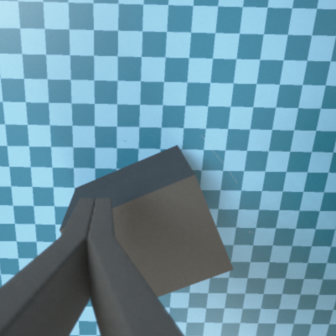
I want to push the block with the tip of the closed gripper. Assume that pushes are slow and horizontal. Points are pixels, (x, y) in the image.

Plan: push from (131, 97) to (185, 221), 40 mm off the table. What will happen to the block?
It slides, and turns clockwise by about 35° (seen from above).
